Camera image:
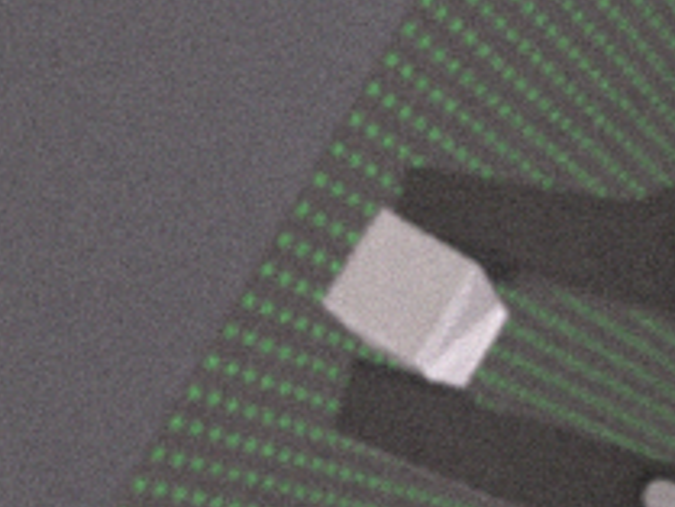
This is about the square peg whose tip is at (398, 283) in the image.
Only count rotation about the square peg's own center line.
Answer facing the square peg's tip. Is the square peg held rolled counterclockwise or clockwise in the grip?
Clockwise
